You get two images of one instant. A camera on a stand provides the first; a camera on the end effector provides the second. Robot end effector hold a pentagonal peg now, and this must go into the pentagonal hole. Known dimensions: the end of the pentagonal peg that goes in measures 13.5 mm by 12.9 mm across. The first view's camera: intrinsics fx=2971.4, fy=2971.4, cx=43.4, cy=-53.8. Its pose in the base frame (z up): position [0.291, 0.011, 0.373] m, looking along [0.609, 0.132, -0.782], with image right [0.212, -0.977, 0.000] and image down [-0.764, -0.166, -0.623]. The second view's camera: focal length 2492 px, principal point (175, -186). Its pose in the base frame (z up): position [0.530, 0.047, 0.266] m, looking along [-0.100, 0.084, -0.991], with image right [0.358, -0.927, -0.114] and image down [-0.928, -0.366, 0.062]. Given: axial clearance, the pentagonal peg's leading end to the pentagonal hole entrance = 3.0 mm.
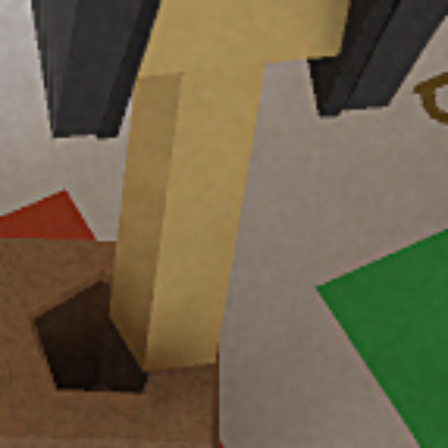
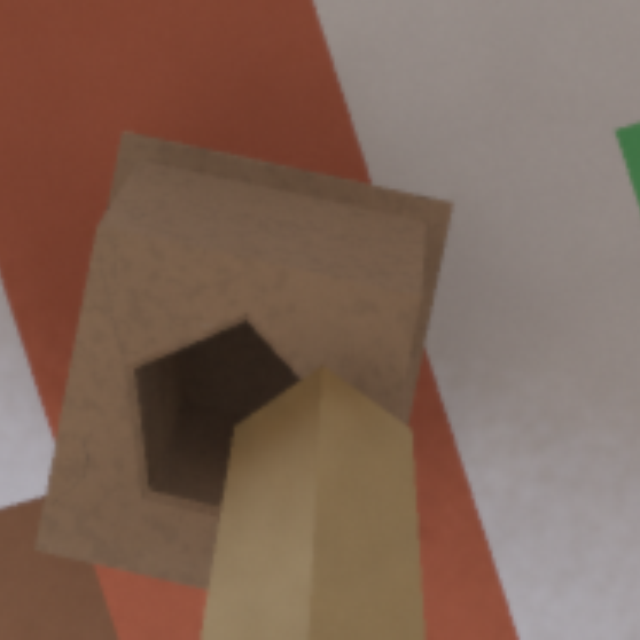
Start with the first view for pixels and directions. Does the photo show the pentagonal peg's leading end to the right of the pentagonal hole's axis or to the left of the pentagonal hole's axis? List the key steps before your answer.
Tip at (169, 324), pentagonal hole at (100, 337)
Gap along the axis ≈ 3.0 mm
Pushed straight in, it lands at (168, 338)
Its miss has a component of 68.1 px to the right
Scale that way ≈ 8.63 px/mm
Offset = 68.1 / 8.63 = 7.9 mm
Answer: right
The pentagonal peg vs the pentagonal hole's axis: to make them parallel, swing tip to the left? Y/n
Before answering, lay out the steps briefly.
Tip at (169, 324)
50 mm back along its center line: (206, 67)
If it were straight, that would be at (186, 67)
The difference has a component of 20.0 px to the right
At about 9.81 px/mm, that's 20.0 / 9.81 = 2.0 mm
Its rear end leans asin(2.0 / 50) = 2° that way, so its tip points to the left
Answer: no
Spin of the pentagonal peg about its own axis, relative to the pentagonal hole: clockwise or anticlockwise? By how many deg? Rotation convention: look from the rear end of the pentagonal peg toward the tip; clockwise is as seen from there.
11 degrees anticlockwise
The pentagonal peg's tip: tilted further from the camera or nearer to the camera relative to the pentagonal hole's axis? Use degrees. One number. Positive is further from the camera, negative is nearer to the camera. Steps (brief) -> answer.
If it were straight, the pentagonal peg would be seen about 31° from end-on
It's seen about 32° from end-on
Its rear end leans 32 - 31 = 1° further from the camera, so its tip points nearer to the camera
Answer: -1
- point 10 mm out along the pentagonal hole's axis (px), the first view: (102, 291)
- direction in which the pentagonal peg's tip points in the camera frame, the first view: [-0.04, 0.62, 0.78]
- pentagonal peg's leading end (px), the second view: (323, 456)
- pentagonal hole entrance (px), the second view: (225, 424)
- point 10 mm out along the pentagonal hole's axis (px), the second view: (212, 465)
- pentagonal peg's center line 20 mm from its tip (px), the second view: (318, 550)
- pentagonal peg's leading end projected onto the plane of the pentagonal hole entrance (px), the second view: (325, 444)
